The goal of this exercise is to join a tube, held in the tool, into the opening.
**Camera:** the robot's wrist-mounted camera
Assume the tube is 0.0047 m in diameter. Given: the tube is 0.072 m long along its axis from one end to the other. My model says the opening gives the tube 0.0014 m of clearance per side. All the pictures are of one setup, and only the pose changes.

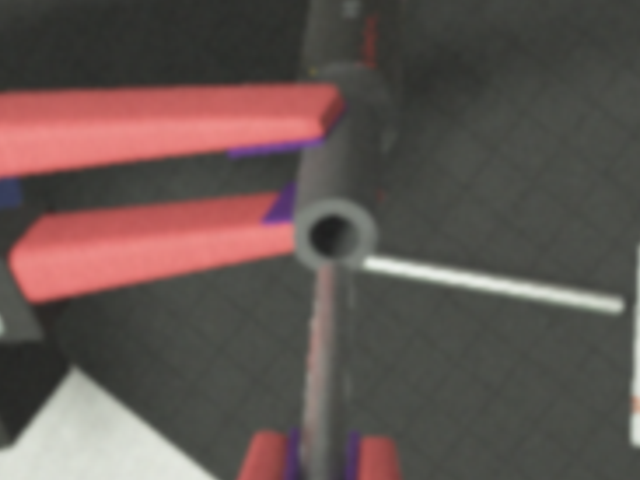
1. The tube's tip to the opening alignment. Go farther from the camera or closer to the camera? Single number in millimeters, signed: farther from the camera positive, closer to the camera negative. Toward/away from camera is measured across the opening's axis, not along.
+1.0

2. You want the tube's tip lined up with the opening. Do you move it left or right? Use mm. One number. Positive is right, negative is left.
-0.8

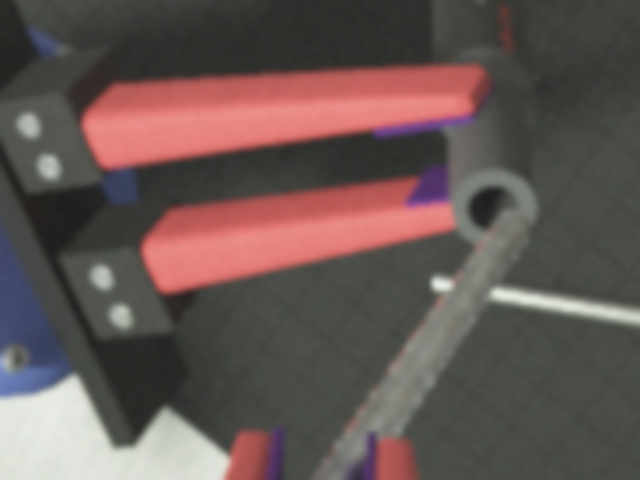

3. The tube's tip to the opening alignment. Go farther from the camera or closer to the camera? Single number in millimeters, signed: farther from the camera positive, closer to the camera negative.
+5.9

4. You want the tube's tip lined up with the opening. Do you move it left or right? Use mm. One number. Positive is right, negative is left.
-2.7

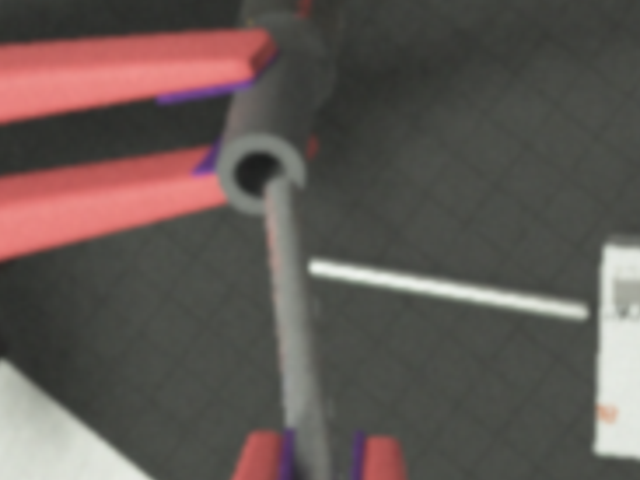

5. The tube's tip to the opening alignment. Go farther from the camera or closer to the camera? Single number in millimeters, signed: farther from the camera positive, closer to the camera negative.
+2.0

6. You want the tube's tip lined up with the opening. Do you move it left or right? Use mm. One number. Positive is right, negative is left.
-3.5

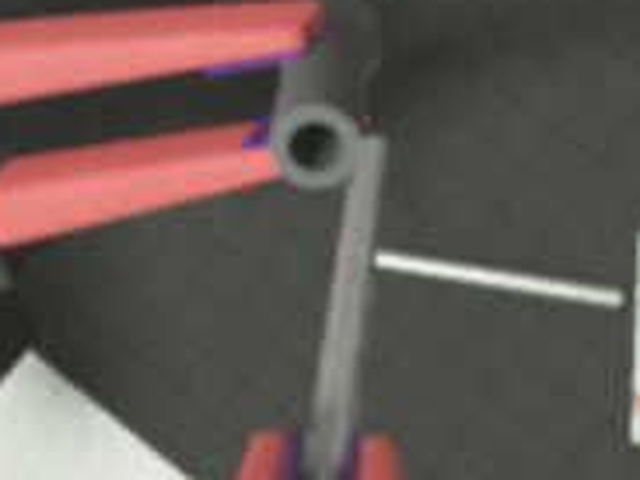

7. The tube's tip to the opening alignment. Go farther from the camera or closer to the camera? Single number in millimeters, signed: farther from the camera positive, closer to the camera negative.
+1.3

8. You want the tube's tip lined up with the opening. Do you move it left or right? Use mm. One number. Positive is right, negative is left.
-7.7

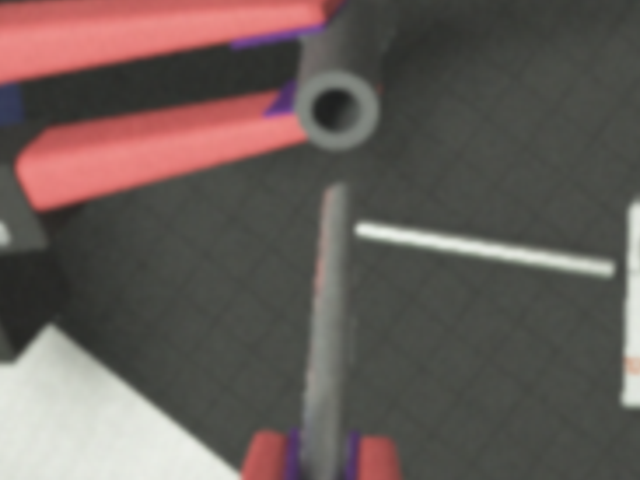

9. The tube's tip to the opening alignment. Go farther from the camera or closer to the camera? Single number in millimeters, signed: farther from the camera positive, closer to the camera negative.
-1.7

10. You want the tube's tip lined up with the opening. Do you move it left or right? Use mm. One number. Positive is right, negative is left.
-2.1

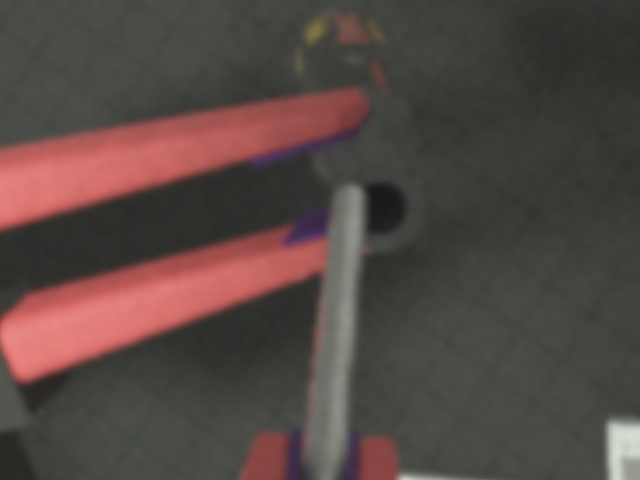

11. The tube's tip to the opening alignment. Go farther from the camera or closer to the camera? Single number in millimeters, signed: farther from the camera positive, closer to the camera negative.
+2.5

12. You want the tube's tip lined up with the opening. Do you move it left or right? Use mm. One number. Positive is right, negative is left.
+3.6

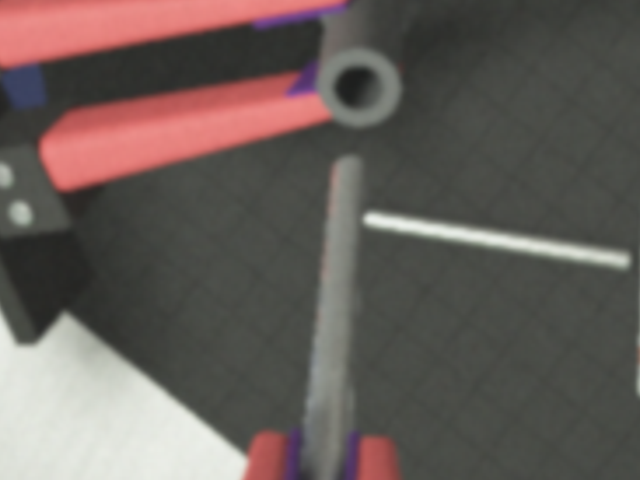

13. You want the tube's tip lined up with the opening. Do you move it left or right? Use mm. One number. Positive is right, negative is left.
-0.2

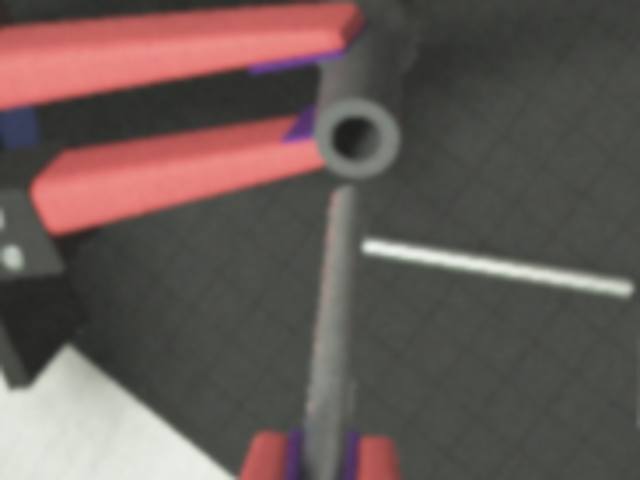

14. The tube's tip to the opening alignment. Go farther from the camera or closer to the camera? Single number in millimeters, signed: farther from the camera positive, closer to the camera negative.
0.0

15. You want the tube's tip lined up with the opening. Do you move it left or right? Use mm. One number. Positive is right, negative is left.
0.0
